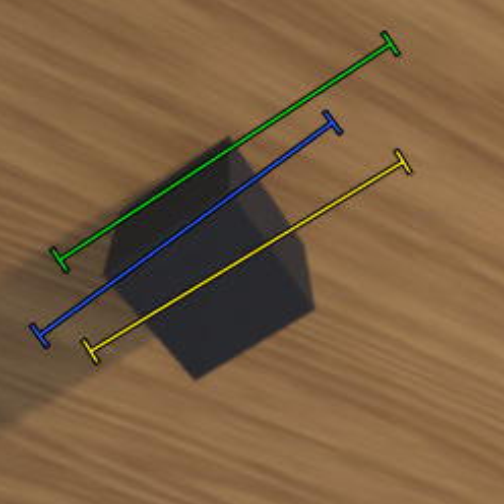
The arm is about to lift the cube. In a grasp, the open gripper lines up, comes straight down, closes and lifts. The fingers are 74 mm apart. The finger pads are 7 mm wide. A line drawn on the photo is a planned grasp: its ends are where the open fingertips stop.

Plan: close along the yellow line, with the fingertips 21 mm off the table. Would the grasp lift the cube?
Yes
